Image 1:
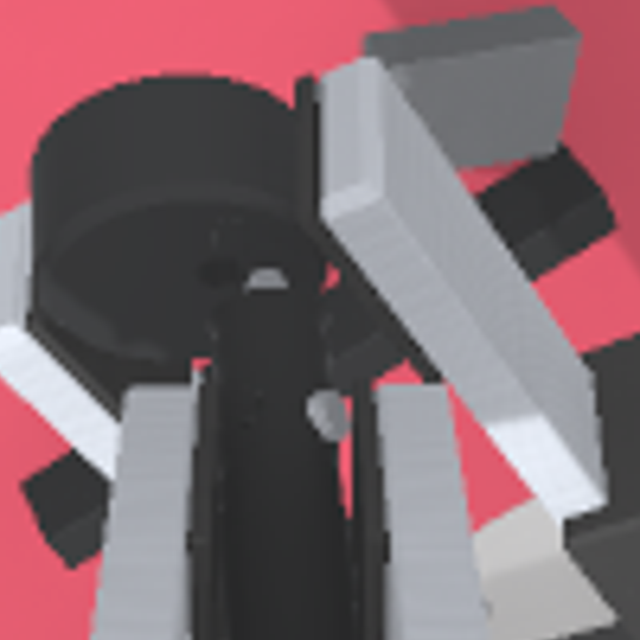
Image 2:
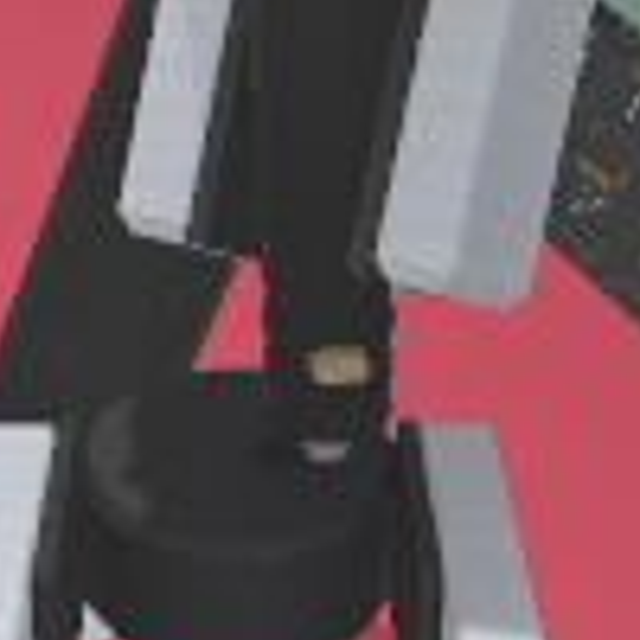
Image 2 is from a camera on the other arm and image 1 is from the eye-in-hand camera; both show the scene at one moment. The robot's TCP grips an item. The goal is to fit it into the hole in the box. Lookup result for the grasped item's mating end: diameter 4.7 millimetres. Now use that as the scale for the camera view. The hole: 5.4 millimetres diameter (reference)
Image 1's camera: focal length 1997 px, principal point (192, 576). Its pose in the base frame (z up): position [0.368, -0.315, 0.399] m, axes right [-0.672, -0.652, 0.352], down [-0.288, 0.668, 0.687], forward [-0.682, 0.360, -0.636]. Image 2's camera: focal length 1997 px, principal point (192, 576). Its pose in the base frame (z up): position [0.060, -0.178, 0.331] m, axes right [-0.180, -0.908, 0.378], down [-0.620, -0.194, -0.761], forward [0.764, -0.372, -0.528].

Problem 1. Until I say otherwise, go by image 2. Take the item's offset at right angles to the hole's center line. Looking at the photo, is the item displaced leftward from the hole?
No
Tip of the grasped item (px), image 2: (326, 451)
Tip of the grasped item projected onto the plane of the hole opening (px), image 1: (264, 266)
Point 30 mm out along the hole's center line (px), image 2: (291, 190)
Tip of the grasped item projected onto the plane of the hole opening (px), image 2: (325, 464)
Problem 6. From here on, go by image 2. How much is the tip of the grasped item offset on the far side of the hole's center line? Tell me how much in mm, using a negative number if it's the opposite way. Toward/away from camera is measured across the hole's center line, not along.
-2
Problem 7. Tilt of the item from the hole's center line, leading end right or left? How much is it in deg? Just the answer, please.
Right, 2 deg
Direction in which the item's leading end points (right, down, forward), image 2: [0.03, 0.78, 0.63]
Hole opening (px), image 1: (219, 272)
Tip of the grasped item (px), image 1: (265, 278)
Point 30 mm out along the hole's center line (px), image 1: (243, 508)
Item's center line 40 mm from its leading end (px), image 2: (330, 85)
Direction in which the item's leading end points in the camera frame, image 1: [-0.05, -0.90, 0.43]
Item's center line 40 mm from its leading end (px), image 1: (289, 605)
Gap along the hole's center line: 2 mm
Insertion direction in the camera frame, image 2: [0.00, 0.78, 0.63]
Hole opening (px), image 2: (281, 451)
